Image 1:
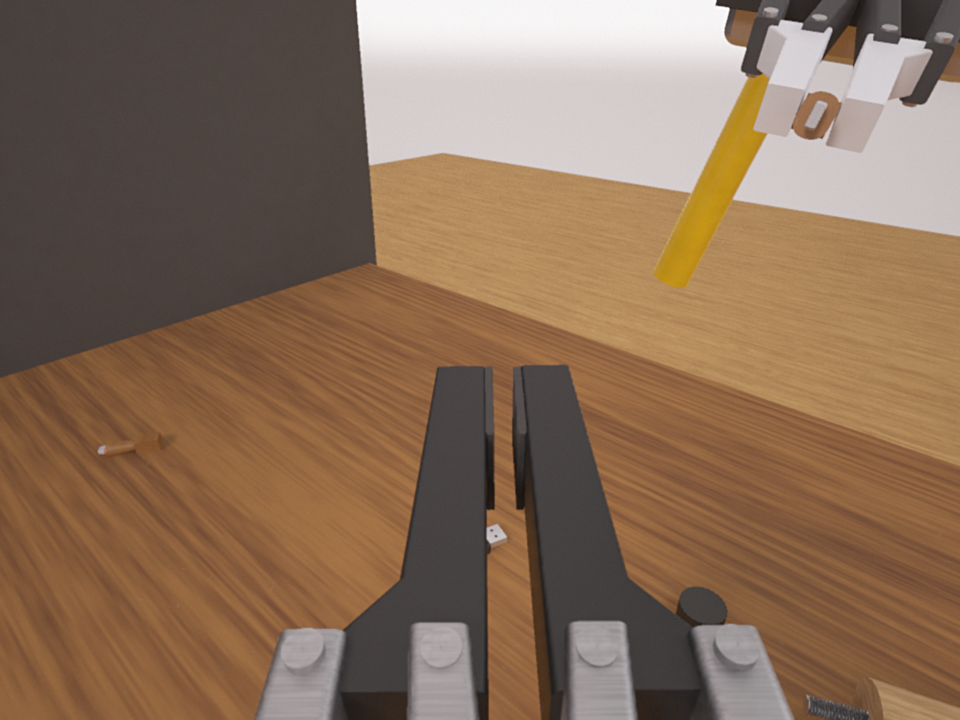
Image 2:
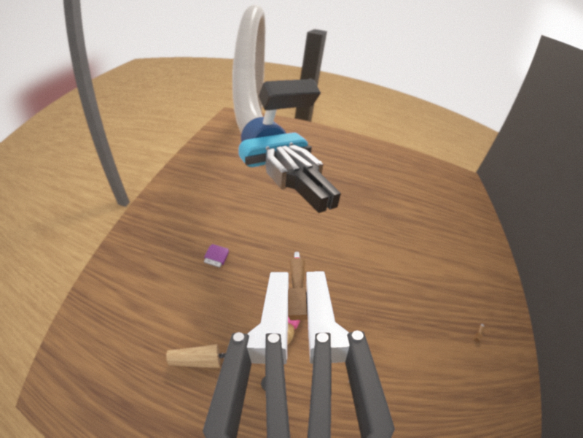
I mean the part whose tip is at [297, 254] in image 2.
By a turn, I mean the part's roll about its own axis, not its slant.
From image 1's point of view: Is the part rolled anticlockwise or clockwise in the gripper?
clockwise
